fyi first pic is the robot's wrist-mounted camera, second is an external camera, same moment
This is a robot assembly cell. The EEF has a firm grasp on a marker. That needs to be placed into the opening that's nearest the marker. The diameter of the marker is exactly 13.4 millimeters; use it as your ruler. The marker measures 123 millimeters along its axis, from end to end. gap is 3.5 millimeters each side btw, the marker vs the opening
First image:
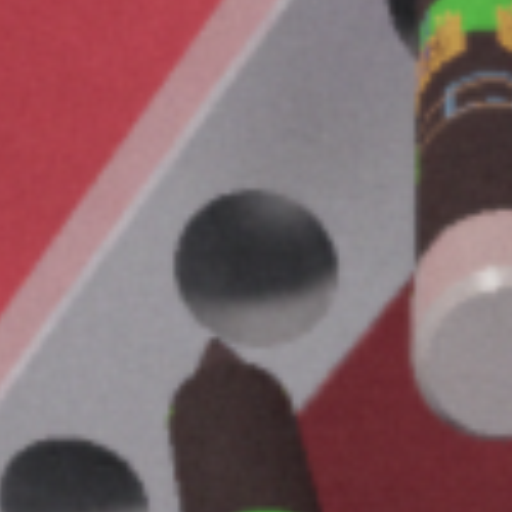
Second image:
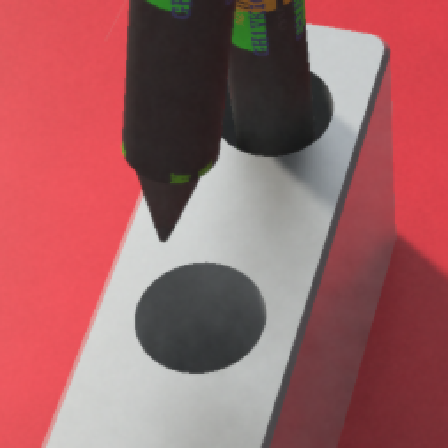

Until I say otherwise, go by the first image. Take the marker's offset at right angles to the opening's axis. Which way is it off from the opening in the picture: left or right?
Left

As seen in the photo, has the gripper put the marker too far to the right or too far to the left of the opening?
It has put it too far to the left.

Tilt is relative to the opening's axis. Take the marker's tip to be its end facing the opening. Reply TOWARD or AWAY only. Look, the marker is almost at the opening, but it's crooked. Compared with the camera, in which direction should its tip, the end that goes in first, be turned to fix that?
TOWARD

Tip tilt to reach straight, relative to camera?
3° toward the camera.

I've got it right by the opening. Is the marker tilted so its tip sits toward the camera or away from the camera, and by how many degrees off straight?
Tip away from the camera, 3°

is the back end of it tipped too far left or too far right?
right
